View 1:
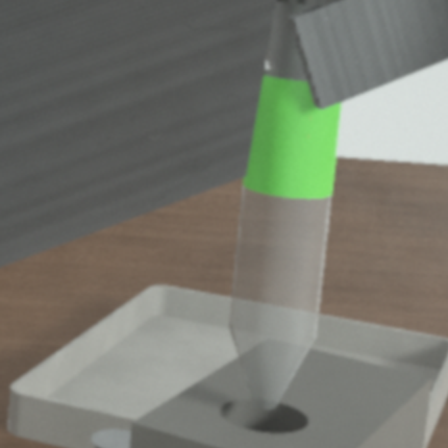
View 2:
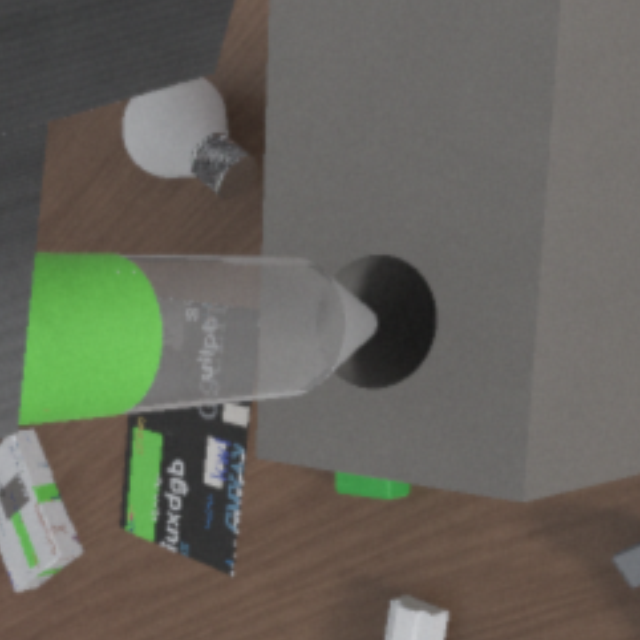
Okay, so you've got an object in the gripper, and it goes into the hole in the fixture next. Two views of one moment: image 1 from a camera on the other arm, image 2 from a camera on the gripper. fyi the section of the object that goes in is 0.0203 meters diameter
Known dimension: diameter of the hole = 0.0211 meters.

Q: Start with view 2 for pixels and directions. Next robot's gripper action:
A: It's lined up and straight, so guide it straight in.
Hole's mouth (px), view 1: x=264, y=415
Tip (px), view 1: x=264, y=405
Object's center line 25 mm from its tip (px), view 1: x=275, y=303
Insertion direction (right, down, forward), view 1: [-0.08, 0.99, 0.15]
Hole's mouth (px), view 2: x=372, y=322
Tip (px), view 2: x=362, y=323
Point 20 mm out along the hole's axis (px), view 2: x=288, y=326
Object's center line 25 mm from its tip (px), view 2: x=252, y=328
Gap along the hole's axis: 2.6 mm
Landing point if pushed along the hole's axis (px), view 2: x=372, y=323
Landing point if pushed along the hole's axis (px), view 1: x=263, y=415
